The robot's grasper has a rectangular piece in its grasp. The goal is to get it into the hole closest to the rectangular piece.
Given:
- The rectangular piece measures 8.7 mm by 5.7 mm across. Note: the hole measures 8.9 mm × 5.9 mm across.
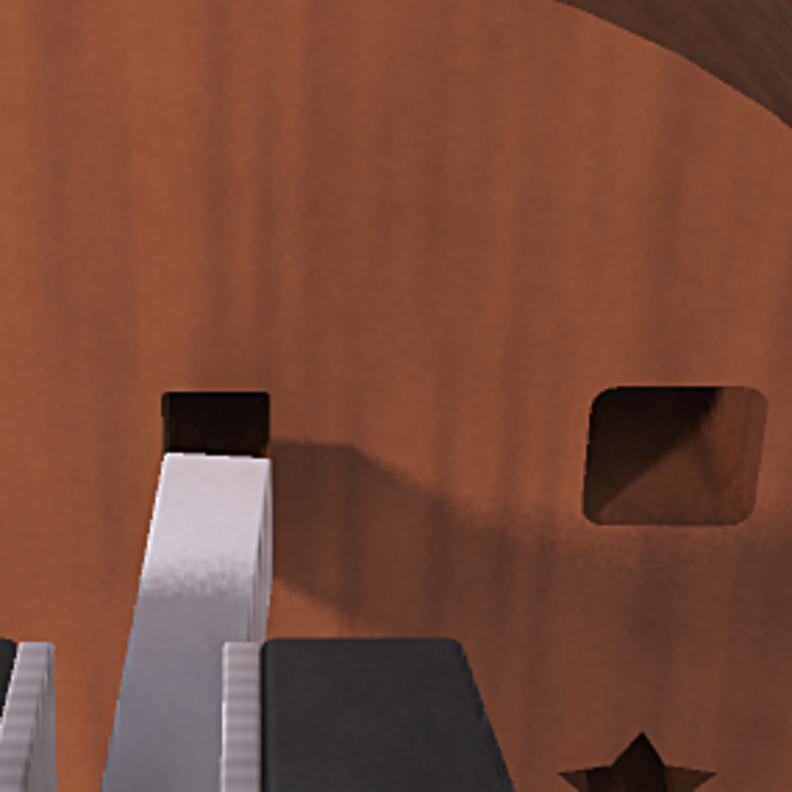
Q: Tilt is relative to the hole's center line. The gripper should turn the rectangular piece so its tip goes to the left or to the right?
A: So the tip goes to the left.
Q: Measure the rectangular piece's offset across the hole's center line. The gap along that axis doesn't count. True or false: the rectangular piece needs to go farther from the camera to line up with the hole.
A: False
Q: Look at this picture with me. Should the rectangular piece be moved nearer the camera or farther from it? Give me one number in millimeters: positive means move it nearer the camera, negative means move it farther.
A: +1 mm
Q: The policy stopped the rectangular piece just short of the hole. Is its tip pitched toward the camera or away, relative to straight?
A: Its tip is pitched toward the camera.
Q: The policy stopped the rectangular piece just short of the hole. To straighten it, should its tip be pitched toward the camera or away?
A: Its tip should be pitched away from the camera.
